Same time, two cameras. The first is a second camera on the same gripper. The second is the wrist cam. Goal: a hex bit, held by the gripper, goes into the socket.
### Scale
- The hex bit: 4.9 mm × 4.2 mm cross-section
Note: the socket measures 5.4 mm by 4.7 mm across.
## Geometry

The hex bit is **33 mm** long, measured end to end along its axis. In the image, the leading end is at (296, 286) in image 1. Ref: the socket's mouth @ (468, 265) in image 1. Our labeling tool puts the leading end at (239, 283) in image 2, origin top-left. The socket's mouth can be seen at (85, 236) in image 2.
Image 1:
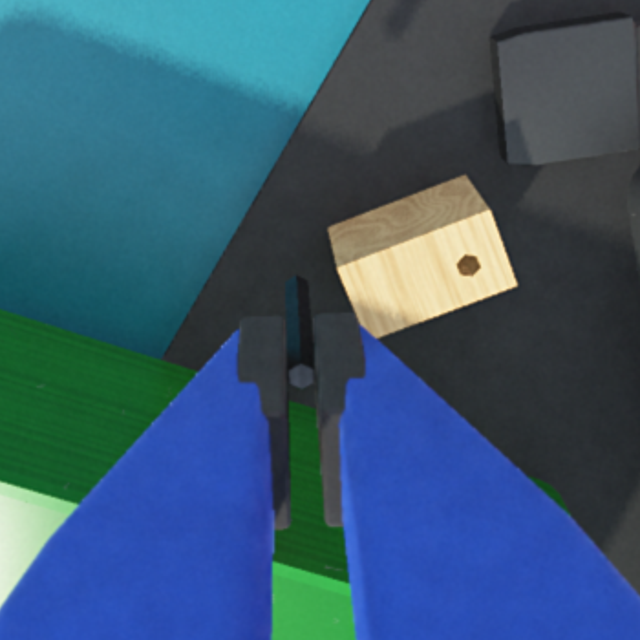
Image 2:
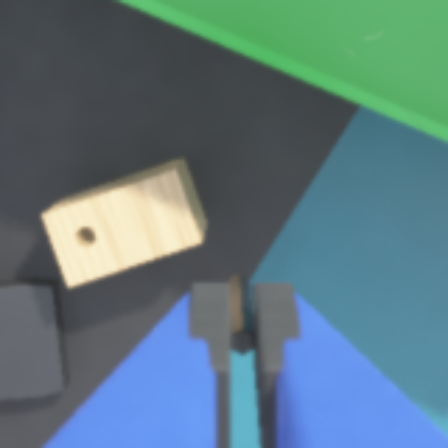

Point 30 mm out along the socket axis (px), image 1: (508, 336)
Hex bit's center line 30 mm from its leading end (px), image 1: (300, 366)
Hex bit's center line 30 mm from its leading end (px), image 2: (242, 335)
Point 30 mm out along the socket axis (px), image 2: (55, 270)
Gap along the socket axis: 17 mm
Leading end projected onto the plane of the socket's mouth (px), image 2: (240, 262)
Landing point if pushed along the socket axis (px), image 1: (292, 249)

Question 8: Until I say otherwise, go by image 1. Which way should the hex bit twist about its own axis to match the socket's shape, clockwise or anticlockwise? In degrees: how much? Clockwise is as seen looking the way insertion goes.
Anticlockwise, 19°

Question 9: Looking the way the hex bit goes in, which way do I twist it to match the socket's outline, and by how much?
Counterclockwise, 19°

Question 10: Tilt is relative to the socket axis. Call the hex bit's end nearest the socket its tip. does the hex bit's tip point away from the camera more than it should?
yes

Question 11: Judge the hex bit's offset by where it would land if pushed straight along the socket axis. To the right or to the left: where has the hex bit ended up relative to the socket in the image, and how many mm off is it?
To the left, 33 mm

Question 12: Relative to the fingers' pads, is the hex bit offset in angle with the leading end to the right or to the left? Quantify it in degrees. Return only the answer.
0°

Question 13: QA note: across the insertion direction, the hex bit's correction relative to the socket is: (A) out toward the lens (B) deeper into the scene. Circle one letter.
B

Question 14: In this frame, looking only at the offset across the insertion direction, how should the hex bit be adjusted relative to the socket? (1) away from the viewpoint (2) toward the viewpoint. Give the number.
1

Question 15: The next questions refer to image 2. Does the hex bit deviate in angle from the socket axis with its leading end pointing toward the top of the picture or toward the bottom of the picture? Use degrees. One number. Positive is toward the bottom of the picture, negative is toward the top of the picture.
-2

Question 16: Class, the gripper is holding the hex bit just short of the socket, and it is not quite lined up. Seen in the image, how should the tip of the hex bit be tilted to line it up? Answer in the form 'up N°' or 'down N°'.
down 2°
